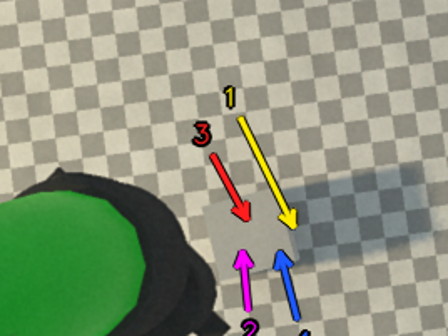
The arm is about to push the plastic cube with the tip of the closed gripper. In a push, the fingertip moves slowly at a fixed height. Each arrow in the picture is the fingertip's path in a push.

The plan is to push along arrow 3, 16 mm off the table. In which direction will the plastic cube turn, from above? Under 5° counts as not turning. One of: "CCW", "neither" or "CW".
neither
